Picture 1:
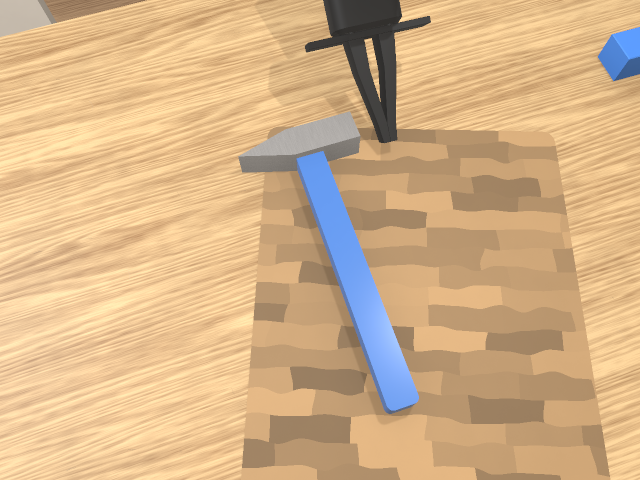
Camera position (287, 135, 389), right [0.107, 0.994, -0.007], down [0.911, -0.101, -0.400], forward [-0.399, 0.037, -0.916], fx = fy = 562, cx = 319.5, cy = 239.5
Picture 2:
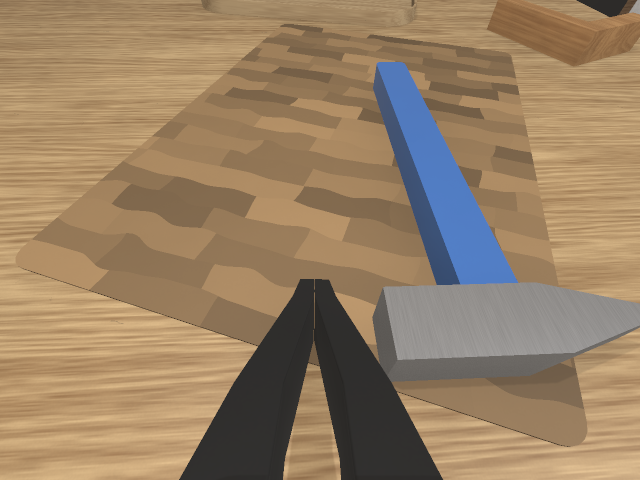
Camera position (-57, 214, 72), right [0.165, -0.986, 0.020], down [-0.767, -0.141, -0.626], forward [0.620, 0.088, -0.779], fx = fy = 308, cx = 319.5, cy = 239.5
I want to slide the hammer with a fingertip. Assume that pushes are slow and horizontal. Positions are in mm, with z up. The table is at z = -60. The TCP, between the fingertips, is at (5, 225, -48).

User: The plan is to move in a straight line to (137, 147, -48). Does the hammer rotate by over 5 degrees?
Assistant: Yes
